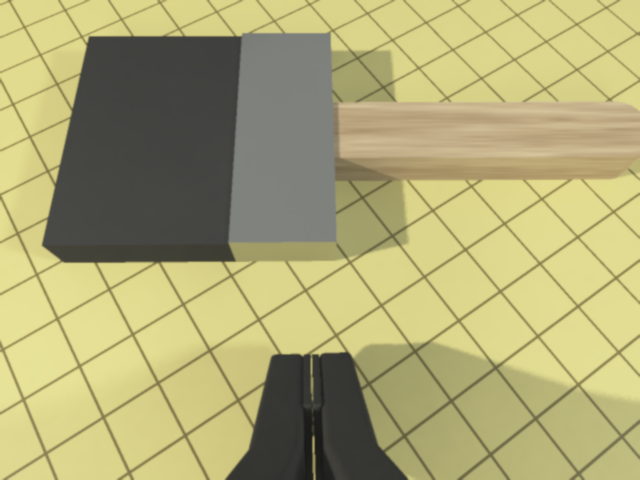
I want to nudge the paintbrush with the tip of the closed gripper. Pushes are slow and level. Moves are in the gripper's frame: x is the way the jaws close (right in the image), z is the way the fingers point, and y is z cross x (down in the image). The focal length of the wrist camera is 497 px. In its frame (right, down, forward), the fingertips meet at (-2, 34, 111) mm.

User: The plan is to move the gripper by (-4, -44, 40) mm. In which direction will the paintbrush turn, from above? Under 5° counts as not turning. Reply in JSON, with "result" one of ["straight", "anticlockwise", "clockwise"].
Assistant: {"result": "straight"}
